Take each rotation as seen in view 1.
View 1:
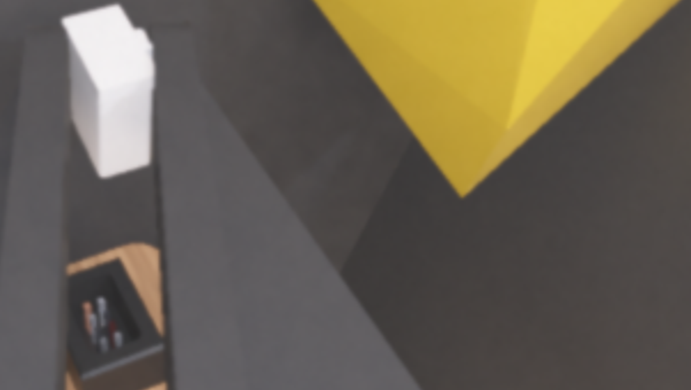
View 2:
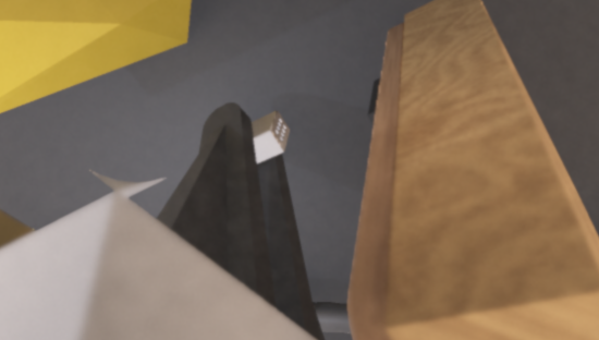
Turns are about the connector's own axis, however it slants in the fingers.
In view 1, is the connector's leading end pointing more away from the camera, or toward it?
Away
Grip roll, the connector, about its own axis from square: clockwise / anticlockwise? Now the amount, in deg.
20° anticlockwise
